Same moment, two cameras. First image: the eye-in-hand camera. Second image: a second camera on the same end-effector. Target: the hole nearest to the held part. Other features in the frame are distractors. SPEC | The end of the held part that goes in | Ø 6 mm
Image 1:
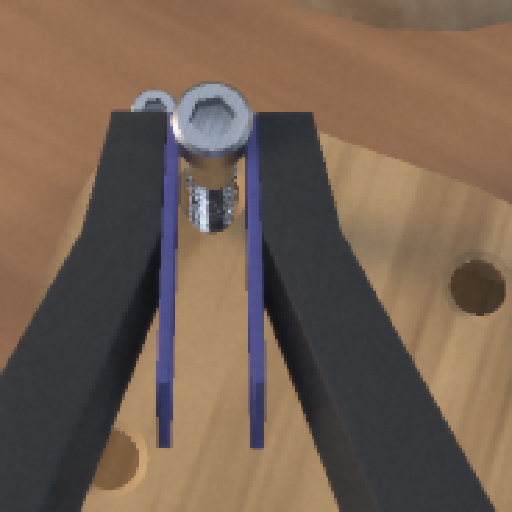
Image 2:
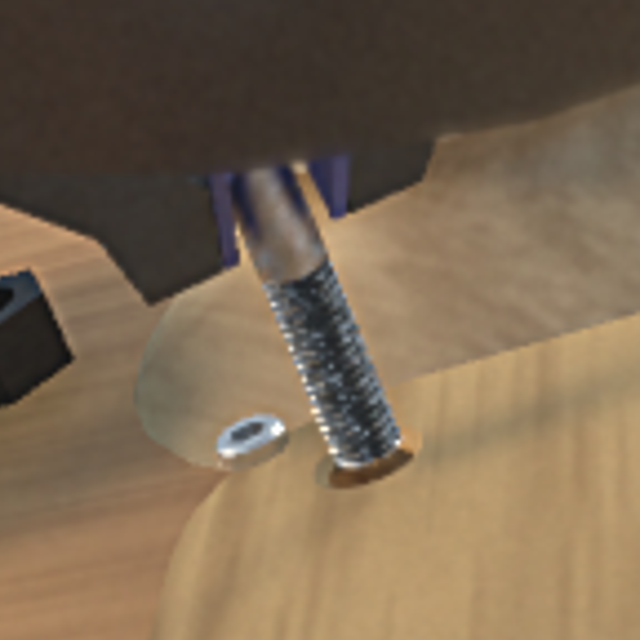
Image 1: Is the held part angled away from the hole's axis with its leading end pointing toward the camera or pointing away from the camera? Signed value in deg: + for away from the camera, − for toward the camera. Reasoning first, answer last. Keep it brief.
Leading end at x=211, y=213
30 mm back along its center line: x=212, y=129
If it were straight, that would be at x=216, y=134
The difference has a component of 4.7 px away from the camera
At about 8.18 px/mm, that's 4.7 / 8.18 = 0.6 mm
Its upper end leans asin(0.6 / 30) = 1° that way, so its leading end points toward the camera
Answer: -1
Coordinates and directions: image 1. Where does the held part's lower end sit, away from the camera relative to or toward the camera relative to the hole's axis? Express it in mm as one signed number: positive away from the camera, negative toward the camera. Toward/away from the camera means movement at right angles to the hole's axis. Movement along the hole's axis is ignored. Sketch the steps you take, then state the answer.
Image 1: leading end at x=211, y=213, hole at x=212, y=191
Image 2: leading end at x=369, y=451, hole at x=367, y=457
Let g be the gap along the axis, d the offset away from image 1's camera, and s the offset to the right in image 1
s ≈ 0.1 mm
In image 1 it looks -2.9 mm out along the axis: 0.31 g + 0.95 d = -2.9
In image 2 it looks 0.4 mm out along the axis: 0.91 g + 0.42 d + 0.02 s = 0.4
Solving: g = 2.2 mm, d = -3.8 mm
Answer: -3.8
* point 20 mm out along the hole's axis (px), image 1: x=214, y=139
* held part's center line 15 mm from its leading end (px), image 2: x=303, y=290
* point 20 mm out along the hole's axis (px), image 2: x=285, y=245
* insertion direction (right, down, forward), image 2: [0.35, 0.81, 0.47]
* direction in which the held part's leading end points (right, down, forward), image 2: [0.37, 0.81, 0.45]
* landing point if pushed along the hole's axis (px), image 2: x=378, y=473
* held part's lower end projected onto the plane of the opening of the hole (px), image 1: x=211, y=218
